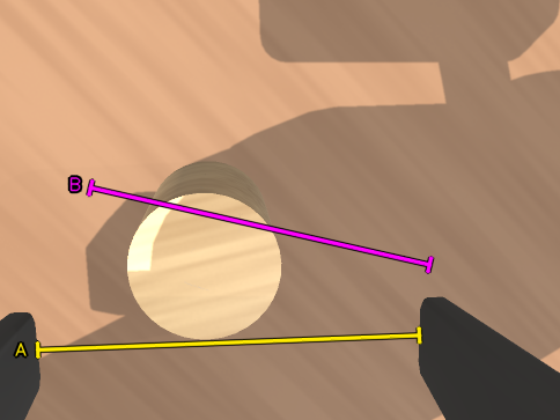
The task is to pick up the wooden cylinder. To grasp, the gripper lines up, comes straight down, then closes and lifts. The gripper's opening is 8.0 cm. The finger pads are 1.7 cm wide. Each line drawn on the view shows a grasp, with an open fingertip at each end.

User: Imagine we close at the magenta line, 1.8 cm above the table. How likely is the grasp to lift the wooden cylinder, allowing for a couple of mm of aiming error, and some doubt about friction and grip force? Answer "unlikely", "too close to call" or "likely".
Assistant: likely
